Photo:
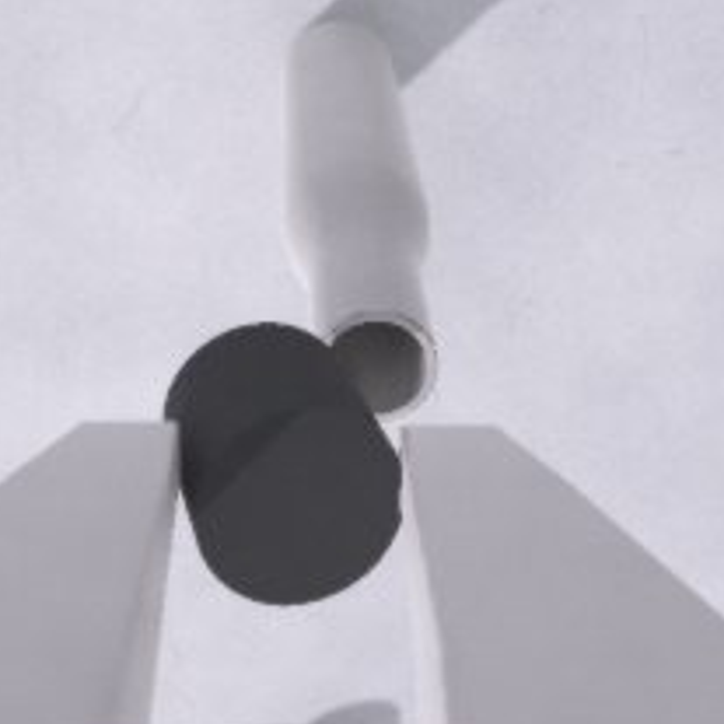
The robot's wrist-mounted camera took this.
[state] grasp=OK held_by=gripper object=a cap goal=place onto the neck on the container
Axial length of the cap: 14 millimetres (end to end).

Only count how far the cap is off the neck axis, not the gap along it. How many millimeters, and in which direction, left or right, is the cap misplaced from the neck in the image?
9.4 mm, left
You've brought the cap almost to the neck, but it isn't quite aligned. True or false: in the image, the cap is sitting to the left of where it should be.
True
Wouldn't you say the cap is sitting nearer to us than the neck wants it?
Yes
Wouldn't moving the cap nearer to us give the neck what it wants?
No
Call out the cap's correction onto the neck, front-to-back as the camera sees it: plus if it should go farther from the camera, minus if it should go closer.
+1.4 mm
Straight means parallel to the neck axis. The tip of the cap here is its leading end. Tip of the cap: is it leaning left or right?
Left.
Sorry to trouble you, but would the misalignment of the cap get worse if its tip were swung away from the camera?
Yes
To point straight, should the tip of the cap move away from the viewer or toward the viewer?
toward
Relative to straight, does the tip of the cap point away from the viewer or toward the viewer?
away
